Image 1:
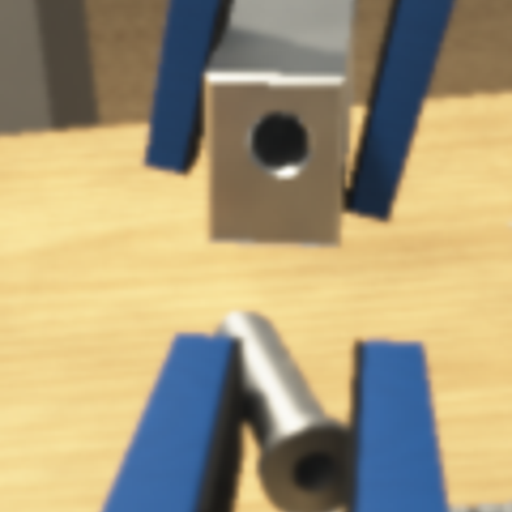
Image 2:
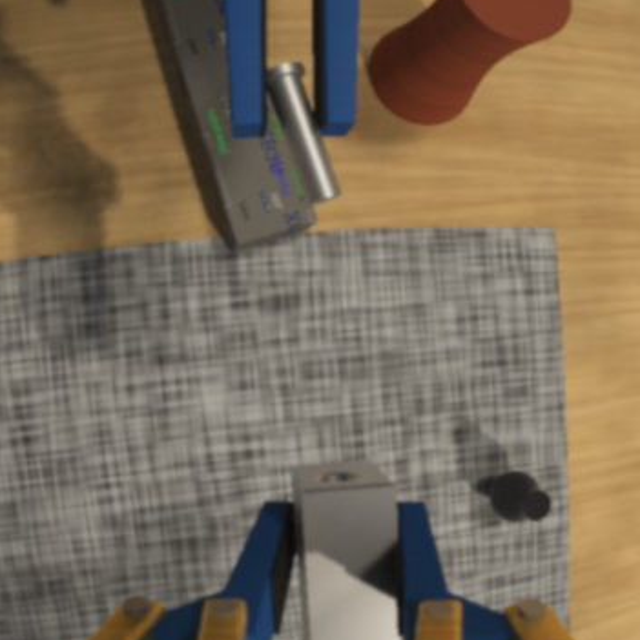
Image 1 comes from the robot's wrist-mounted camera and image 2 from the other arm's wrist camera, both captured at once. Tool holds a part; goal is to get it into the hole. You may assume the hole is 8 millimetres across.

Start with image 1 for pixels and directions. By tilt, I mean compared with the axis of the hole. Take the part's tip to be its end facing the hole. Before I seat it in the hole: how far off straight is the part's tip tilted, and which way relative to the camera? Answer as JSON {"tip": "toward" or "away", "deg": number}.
{"tip": "away", "deg": 5}
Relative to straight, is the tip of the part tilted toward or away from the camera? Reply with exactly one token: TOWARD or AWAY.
AWAY
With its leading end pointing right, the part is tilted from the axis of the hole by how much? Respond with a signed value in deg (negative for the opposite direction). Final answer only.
-17
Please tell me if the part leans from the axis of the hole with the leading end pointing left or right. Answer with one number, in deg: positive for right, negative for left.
-17
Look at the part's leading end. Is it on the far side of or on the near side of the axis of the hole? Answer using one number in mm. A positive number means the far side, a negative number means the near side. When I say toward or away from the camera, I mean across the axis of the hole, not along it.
2
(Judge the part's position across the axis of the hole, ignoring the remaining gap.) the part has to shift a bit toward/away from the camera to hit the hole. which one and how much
toward, 2 mm
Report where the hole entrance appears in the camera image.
(280, 143)
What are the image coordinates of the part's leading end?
(244, 342)
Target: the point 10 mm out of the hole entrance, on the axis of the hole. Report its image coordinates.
(275, 169)
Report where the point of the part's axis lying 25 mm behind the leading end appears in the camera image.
(304, 453)
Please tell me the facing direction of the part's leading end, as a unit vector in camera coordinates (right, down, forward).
[-0.29, -0.34, 0.90]
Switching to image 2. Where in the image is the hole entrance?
(337, 476)
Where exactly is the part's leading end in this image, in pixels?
(325, 200)
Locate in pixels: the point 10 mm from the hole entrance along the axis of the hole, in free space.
(335, 427)
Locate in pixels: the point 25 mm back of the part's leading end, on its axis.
(285, 87)
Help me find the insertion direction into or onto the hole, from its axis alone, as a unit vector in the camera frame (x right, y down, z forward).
[0.03, 0.98, 0.19]
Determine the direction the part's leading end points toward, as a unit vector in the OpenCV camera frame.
[0.32, 0.91, 0.27]
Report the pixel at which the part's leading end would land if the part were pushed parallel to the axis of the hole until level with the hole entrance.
(336, 474)
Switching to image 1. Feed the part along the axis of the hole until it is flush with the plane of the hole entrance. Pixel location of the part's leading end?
(280, 157)
